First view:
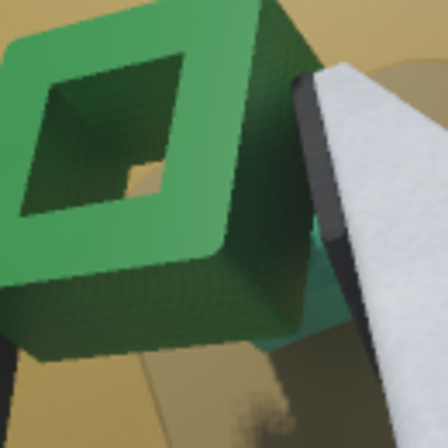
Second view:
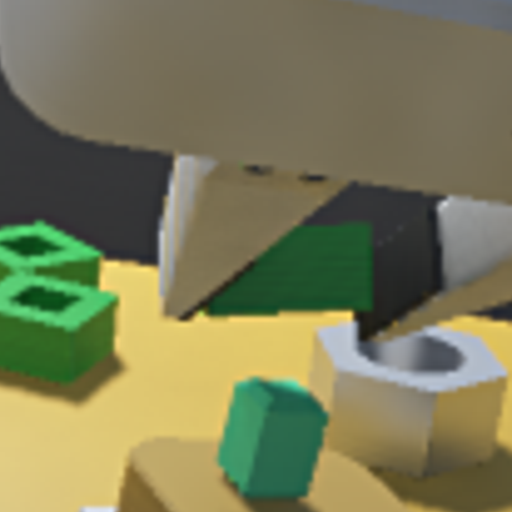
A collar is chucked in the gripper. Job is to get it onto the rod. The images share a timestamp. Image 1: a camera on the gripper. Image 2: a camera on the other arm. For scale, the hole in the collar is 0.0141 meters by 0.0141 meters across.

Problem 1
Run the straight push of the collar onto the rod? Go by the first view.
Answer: Not yet. Tilt the collar's back end 13.5° right and 16.3° down in the image, pivoting on its leading end. Roll it 20.8° counterclockwise, as seen from its back end. Move the collar 4 mm right and 1 mm up in the image. Then guide it straight on.

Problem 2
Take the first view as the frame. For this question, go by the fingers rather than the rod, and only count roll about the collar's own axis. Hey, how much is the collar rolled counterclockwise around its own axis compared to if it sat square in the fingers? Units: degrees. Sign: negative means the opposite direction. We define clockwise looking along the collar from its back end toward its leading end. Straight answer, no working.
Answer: -19.3
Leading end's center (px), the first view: (182, 218)
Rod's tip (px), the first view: (262, 241)
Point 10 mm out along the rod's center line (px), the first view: (238, 214)
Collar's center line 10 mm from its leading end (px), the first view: (126, 160)
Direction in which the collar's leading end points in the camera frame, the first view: [0.51, 0.47, 0.72]
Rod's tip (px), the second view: (285, 388)
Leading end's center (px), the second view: (281, 311)
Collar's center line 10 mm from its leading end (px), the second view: (279, 252)
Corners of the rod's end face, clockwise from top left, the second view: (252, 377), (296, 380), (317, 400), (273, 397)
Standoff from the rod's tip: 14 mm
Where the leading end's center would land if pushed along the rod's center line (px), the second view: (262, 386)
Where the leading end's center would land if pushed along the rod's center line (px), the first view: (221, 256)

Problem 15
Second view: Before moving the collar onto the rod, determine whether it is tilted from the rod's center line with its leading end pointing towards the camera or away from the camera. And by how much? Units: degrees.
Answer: 13.5° towards

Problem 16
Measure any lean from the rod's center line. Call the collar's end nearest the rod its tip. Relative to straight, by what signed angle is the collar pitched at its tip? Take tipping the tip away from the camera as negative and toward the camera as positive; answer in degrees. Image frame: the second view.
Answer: +13.5°
